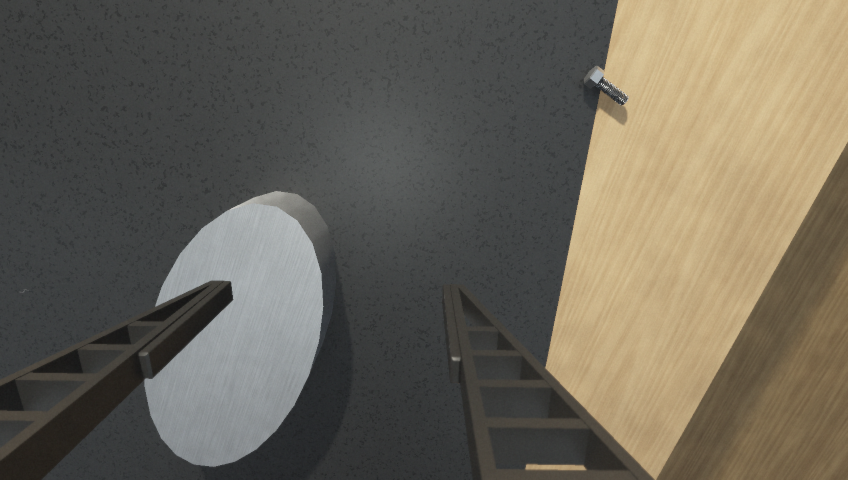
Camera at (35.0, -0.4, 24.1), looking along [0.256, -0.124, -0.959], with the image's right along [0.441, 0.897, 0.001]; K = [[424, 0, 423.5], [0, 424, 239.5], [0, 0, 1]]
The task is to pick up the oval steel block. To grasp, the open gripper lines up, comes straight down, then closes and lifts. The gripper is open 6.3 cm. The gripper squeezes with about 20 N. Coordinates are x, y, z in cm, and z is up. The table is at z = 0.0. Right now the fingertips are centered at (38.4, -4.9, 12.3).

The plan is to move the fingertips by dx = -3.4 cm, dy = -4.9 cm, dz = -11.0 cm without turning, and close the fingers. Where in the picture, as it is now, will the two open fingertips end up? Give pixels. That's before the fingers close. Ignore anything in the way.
(210, 195) and (326, 197)

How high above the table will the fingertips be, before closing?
1.3 cm

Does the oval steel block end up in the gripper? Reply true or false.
false

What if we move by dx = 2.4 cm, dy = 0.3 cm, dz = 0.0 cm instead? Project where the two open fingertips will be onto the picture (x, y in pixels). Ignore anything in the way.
(283, 350) and (483, 353)

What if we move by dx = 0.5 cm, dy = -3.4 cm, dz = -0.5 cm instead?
(158, 340) and (352, 343)
